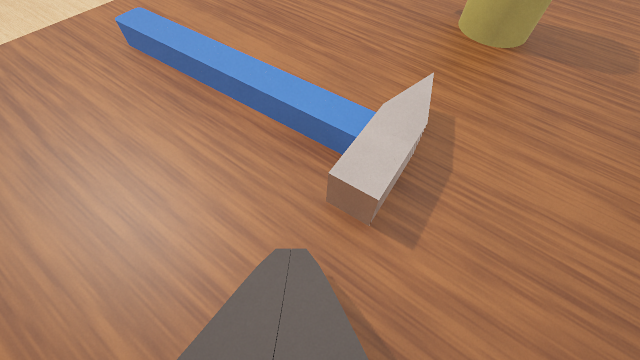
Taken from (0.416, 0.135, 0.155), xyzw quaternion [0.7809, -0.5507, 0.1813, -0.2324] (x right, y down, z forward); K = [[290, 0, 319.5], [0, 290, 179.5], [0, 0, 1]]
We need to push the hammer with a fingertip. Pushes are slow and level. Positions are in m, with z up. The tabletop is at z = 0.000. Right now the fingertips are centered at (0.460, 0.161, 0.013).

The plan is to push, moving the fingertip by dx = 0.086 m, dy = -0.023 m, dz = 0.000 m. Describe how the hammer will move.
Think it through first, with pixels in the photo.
The push goes from (291, 255) to (374, 146).
In the photo, it goes mostly up.
The center of mass is at (363, 137).
The push's line passes right of the center of mass.
Pushing up, right of the center of mass, turns it counterclockwise.
Answer: It slides, and turns counterclockwise by about 15° (seen from above).

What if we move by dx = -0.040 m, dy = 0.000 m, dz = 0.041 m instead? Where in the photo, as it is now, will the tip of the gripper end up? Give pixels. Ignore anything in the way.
(235, 326)
